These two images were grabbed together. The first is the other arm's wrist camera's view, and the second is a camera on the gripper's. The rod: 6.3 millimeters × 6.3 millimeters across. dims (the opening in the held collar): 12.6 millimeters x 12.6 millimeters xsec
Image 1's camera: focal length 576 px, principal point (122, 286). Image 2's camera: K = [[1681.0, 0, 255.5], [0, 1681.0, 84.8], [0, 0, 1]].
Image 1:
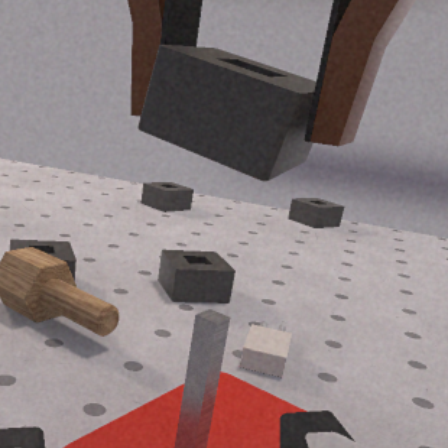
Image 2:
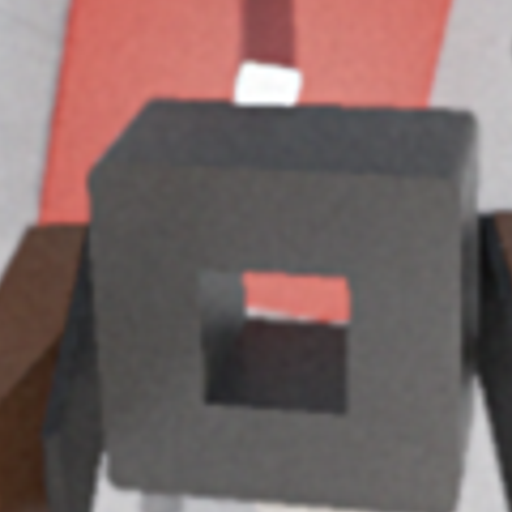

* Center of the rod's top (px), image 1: (213, 315)
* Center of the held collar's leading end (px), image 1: (225, 146)
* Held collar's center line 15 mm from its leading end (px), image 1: (247, 80)
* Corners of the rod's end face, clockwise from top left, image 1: (195, 314), (209, 308), (230, 317), (216, 323)
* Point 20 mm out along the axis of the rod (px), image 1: (226, 239)
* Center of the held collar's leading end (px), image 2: (310, 259)
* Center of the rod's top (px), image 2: (266, 94)
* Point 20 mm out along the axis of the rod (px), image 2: (266, 163)
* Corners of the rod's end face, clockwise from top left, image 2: (244, 65), (297, 74), (287, 124), (234, 114)
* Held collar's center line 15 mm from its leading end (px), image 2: (279, 329)
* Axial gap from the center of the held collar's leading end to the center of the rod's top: 41 mm
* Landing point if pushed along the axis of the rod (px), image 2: (301, 97)
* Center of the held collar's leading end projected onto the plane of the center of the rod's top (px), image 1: (198, 310)
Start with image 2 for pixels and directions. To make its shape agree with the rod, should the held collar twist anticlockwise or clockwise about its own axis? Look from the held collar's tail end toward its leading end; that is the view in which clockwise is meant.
Clockwise
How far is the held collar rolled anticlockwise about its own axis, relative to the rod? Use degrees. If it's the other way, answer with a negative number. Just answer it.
12.6
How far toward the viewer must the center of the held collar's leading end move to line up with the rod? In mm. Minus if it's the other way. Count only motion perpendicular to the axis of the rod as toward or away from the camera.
1
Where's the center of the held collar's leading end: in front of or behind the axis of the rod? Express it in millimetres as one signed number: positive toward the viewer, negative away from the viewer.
-1
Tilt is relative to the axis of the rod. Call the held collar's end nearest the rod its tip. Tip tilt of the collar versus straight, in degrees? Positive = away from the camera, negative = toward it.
+3.1°
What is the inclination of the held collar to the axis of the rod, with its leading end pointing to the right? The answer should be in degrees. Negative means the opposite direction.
11.6
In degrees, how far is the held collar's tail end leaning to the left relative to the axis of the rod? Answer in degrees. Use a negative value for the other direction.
11.6
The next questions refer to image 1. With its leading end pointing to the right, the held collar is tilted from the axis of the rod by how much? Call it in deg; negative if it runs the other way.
-9.9
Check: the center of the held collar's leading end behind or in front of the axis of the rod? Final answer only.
Behind
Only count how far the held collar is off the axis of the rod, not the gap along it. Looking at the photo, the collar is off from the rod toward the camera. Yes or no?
No
